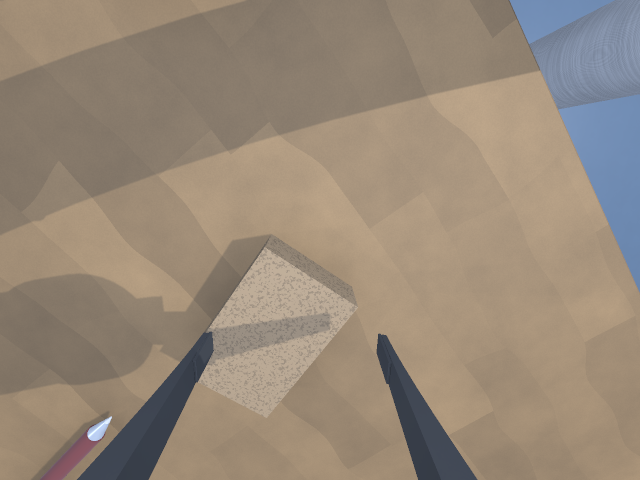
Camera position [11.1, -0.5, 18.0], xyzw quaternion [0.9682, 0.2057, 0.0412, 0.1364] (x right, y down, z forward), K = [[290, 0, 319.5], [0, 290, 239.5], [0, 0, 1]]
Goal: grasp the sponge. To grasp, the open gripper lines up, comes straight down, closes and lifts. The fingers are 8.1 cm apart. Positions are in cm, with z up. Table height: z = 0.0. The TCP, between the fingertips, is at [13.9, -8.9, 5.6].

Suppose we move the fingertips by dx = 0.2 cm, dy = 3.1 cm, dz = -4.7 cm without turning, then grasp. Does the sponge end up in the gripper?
No

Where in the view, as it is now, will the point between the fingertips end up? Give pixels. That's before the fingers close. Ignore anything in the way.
[321, 257]

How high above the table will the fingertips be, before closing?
0.9 cm

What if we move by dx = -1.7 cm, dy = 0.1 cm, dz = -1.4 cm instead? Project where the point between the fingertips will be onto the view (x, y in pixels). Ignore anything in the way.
[268, 312]

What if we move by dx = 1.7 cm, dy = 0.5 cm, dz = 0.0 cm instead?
[332, 345]

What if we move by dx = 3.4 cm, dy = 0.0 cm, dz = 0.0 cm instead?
[357, 364]
